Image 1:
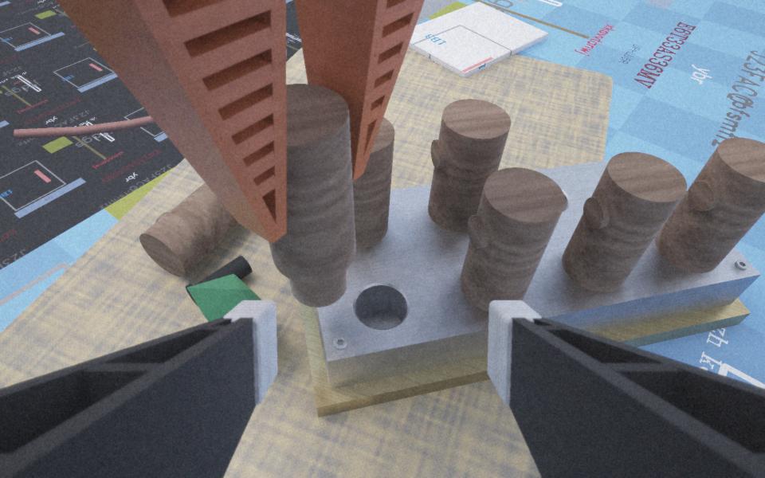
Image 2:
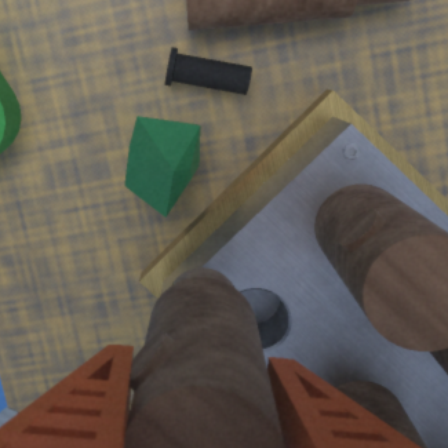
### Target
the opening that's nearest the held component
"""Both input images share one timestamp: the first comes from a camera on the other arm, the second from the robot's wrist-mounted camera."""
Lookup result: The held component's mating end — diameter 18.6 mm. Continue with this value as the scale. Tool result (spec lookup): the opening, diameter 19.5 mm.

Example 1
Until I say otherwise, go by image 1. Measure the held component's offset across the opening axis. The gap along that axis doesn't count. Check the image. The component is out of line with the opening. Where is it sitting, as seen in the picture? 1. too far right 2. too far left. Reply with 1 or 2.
2

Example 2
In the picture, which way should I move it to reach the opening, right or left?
right

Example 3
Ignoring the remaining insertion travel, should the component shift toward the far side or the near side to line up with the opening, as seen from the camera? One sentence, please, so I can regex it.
It should shift toward the far side.

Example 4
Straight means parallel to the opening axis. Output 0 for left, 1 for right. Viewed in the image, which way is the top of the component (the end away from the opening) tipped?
0

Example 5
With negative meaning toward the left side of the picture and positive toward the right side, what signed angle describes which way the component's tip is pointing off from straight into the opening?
+2°
